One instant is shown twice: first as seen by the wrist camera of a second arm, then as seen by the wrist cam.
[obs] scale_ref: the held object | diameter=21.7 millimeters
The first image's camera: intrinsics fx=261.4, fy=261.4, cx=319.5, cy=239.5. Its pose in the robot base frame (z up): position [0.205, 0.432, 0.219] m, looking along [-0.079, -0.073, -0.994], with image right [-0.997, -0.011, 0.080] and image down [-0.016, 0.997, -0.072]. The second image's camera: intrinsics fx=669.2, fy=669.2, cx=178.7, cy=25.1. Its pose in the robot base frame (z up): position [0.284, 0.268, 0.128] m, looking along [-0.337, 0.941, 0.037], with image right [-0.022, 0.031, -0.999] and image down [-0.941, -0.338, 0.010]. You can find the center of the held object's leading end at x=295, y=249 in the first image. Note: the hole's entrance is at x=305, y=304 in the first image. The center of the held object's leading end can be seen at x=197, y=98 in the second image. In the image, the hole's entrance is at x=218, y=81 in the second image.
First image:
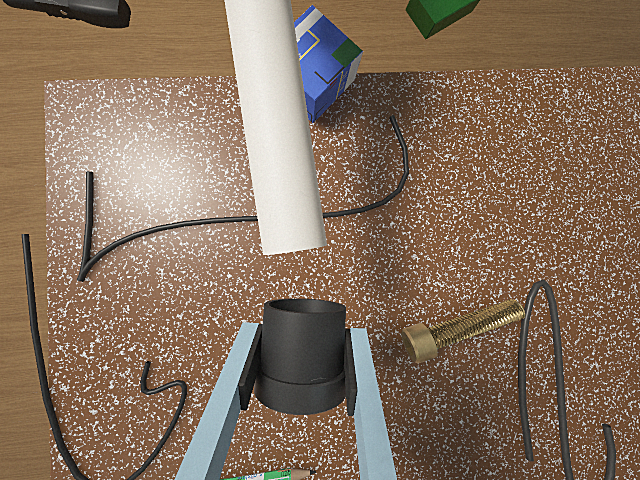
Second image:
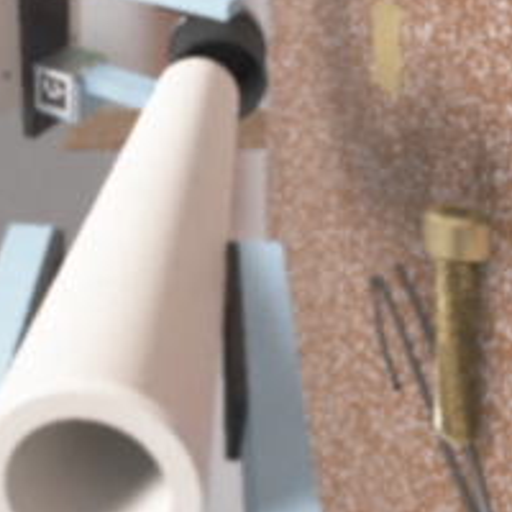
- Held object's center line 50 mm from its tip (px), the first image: x=273, y=103
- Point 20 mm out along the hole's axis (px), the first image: x=308, y=249
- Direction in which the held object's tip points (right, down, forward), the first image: [0.15, 0.99, 0.01]
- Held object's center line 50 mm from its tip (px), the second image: x=176, y=173
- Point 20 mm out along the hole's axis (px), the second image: x=220, y=115
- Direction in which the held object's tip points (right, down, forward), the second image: [0.11, -0.18, 0.98]
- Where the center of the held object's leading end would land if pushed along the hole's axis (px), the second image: x=198, y=67
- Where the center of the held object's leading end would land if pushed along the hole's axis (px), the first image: x=292, y=307

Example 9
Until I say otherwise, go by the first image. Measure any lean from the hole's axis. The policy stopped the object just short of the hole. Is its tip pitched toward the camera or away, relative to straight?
Its tip is pitched away from the camera.

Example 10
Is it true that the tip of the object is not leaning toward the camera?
Yes

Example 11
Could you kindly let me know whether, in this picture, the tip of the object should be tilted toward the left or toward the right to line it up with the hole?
The tip should be tilted toward the left.

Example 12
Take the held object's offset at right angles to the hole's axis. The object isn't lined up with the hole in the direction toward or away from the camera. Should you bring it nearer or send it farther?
Farther

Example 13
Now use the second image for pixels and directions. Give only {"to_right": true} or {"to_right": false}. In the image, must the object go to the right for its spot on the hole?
{"to_right": true}

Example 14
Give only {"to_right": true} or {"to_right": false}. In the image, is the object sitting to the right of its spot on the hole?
{"to_right": false}
